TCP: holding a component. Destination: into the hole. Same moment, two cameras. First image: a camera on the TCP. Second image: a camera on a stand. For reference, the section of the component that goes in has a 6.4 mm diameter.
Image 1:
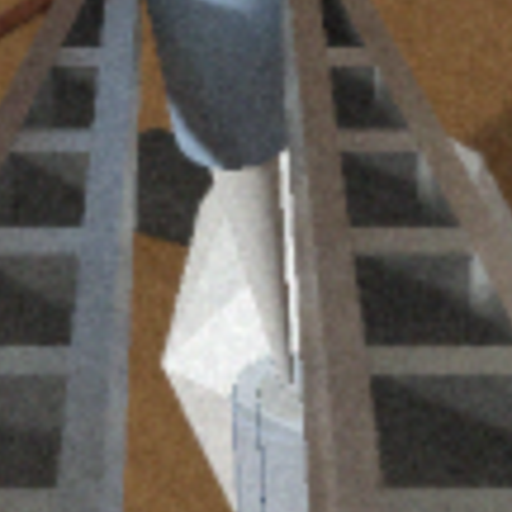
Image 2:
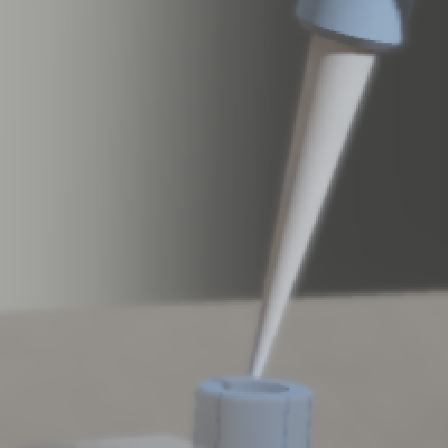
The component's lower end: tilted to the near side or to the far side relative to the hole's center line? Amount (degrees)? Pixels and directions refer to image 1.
Far side, 12°
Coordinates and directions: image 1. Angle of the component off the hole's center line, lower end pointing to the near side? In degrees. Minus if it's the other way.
-12
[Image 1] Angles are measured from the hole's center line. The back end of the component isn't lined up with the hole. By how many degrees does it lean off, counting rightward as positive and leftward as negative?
-5°
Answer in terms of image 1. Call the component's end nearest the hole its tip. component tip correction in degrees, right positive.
-5
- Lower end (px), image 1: (287,380)
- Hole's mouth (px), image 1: (294,391)
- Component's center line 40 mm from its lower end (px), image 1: (229,80)
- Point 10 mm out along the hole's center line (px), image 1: (291,305)
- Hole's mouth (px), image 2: (254,387)
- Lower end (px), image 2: (254,374)
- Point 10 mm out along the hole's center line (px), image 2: (259,288)
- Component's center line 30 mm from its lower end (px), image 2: (333,82)
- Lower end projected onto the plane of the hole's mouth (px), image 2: (253,388)
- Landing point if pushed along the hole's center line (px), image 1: (287,392)
